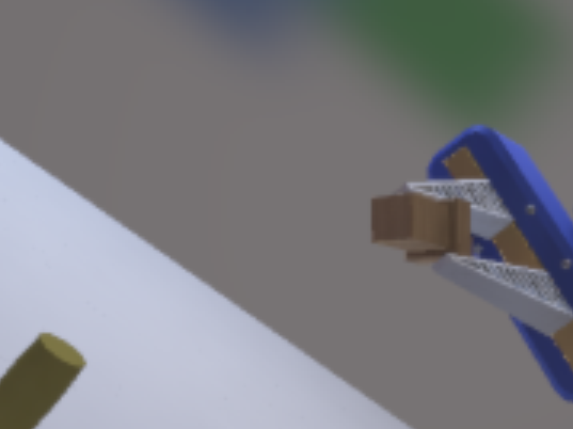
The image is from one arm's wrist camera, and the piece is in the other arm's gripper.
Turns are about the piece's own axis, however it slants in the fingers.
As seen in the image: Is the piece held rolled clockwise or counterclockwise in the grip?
clockwise
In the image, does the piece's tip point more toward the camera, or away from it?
toward
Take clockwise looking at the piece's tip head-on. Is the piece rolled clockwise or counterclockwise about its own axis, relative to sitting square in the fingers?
clockwise
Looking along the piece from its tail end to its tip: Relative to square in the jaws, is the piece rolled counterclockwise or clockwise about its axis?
counterclockwise
